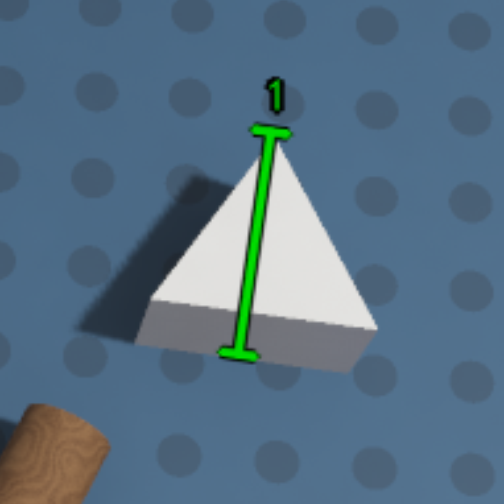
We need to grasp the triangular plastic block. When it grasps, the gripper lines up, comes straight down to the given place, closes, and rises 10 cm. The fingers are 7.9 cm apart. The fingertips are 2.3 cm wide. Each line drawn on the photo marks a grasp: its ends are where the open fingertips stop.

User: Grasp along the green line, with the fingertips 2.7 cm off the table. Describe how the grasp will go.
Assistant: It's held firmly, and lifts cleanly.
